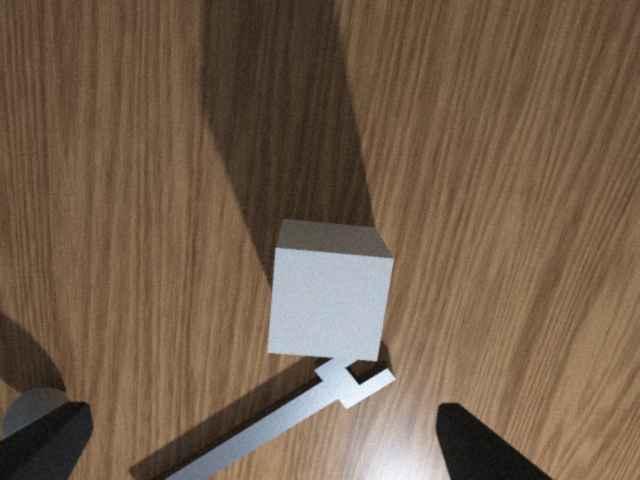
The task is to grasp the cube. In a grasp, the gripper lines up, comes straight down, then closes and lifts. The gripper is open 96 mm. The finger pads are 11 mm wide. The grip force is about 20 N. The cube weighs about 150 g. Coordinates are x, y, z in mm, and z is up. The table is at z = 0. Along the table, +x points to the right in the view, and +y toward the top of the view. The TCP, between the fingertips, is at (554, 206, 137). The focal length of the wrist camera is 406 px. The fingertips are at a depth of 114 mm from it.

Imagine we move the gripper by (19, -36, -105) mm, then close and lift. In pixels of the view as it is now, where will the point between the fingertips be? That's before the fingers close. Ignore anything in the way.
(322, 336)

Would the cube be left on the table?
No.

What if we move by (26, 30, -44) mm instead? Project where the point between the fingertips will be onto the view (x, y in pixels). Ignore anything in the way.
(348, 260)

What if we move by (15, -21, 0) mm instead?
(321, 473)
